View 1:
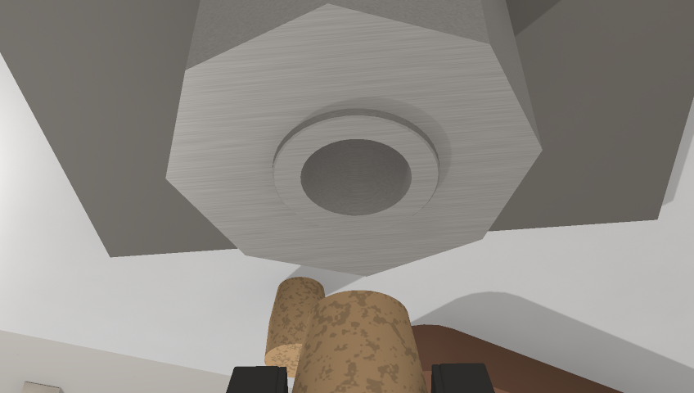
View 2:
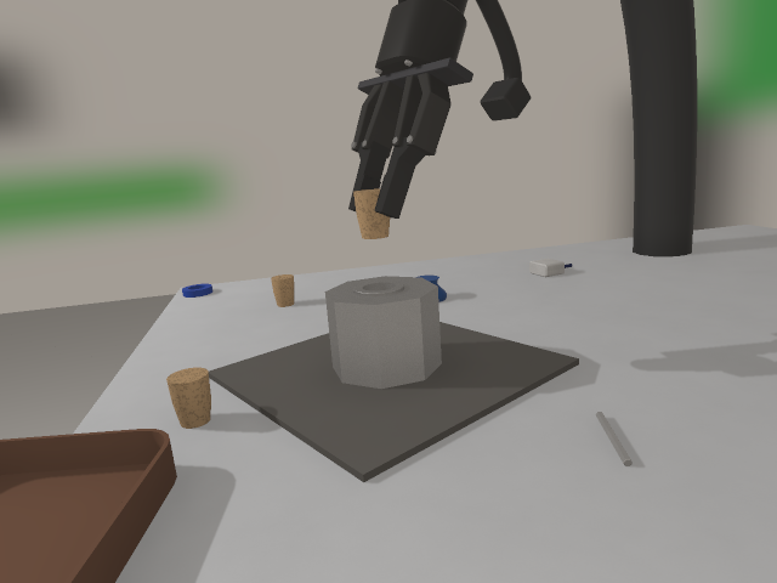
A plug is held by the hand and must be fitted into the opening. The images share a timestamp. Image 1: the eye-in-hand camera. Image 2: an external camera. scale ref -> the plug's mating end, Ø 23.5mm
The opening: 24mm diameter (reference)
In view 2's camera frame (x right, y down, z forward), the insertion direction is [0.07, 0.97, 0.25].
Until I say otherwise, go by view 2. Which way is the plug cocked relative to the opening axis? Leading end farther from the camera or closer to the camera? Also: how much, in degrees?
0°
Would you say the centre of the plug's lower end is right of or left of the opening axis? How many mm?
0.1 mm right
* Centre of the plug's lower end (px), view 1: [358, 319]
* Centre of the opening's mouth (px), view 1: [356, 179]
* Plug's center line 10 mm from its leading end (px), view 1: [359, 367]
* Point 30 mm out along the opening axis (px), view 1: [358, 294]
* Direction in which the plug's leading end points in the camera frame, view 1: [0.00, -0.74, 0.67]
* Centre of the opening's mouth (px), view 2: [379, 286]
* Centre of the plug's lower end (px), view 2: [375, 236]
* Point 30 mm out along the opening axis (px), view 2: [375, 245]
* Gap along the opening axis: 35.7 mm
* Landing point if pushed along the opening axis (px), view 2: [379, 286]
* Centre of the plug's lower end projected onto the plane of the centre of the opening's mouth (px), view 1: [356, 179]
